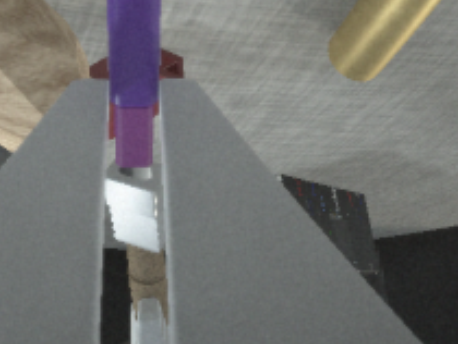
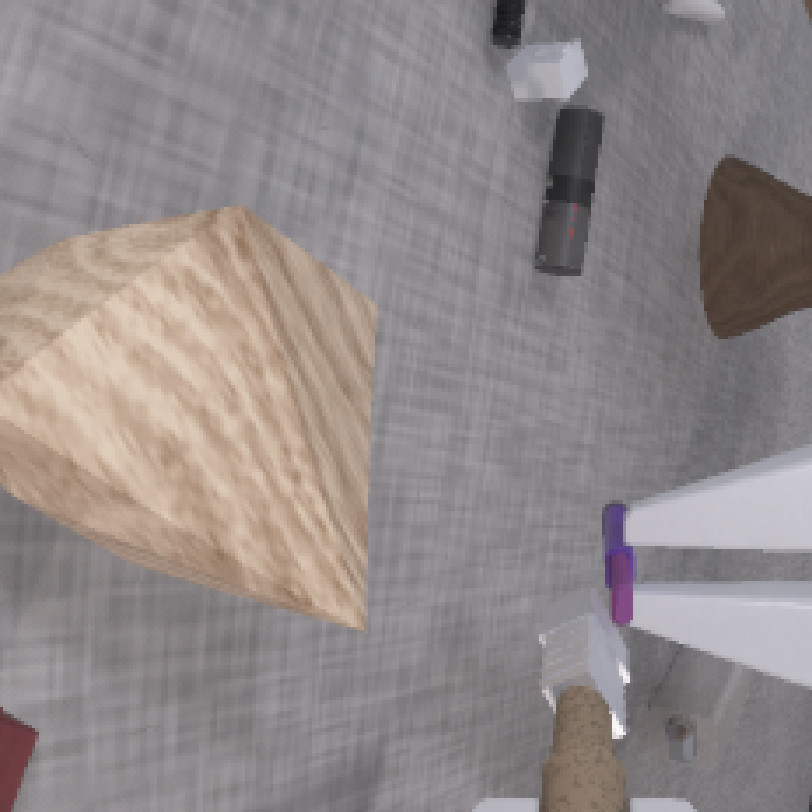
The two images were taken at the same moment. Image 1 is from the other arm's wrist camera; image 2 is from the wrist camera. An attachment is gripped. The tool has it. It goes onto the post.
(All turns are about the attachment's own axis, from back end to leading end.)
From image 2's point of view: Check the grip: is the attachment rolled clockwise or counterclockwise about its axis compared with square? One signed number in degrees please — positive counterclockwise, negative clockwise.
27
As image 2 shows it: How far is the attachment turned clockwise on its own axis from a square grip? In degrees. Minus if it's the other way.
-27
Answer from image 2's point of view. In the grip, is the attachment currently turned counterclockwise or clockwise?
counterclockwise
